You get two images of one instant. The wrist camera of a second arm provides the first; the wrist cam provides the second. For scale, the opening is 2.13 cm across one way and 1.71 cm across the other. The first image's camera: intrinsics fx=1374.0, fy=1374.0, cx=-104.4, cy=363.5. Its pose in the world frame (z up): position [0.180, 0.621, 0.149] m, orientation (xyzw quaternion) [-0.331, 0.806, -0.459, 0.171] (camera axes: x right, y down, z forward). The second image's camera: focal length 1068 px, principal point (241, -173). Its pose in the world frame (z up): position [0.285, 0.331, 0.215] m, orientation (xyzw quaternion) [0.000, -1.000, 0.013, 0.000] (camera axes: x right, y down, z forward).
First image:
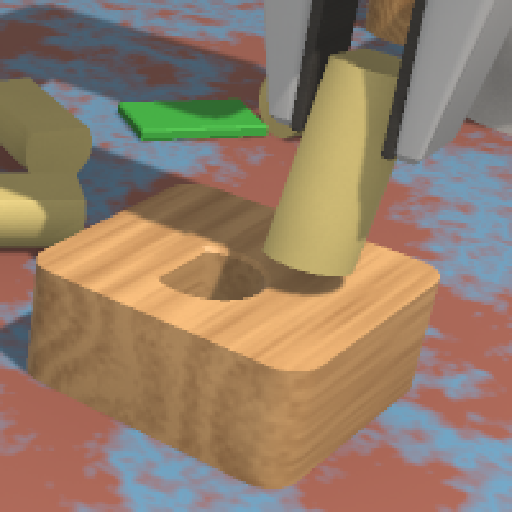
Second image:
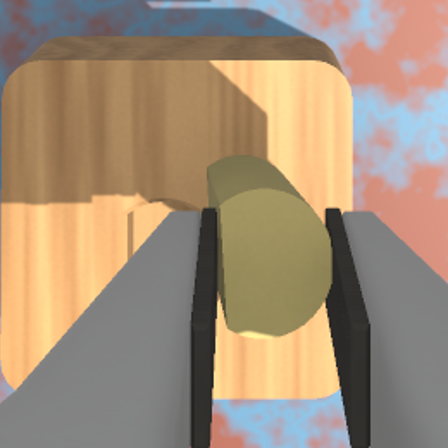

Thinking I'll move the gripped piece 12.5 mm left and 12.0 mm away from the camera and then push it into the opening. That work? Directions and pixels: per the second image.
Not yet. Swing the gripped piece's back end 3.6 degrees left and 9.3 degrees away from the camera, pivoting on its tip. Turn it 3.3 degrees clockwise, as seen from its back end. Then make that move, and guide it straight in.
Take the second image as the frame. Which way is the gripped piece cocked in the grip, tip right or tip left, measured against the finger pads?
left
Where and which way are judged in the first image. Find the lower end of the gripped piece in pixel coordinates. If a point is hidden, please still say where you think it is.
(305, 254)
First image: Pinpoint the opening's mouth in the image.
(210, 271)
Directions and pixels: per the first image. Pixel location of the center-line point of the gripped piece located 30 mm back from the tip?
(358, 106)
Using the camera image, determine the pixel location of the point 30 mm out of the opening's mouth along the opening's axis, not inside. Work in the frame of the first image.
(234, 127)
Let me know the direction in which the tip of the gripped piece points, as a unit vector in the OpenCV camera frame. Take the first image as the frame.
[-0.19, 0.87, 0.46]
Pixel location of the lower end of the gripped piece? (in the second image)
(241, 213)
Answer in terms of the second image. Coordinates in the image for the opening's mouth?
(163, 264)
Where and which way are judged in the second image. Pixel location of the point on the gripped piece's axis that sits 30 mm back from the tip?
(257, 249)
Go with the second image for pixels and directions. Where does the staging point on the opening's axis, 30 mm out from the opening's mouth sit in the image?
(148, 342)
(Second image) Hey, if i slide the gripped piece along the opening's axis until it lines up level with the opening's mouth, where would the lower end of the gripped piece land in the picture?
(241, 203)
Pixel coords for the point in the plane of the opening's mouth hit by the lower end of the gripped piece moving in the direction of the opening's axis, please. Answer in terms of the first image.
(300, 278)
